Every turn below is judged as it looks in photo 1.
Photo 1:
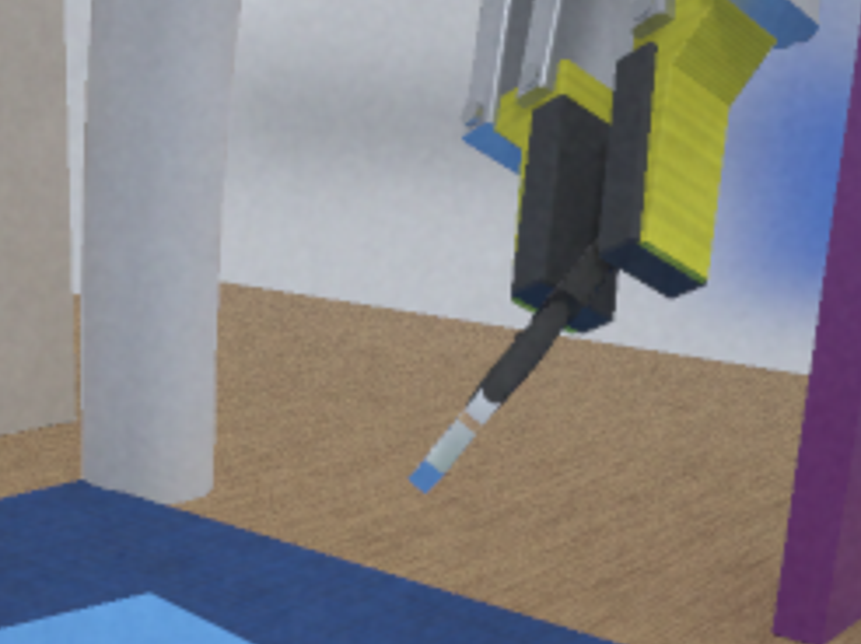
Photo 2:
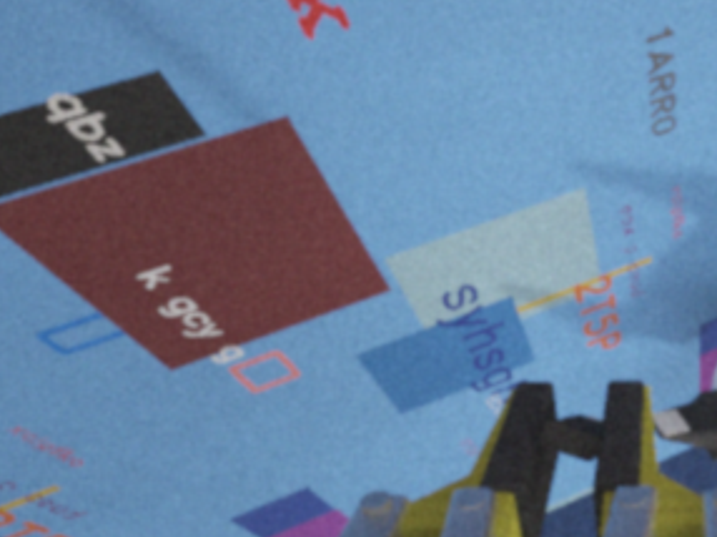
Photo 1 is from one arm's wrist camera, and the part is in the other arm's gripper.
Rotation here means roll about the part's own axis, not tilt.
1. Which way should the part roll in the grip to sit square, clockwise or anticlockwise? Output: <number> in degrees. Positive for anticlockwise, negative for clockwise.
-20
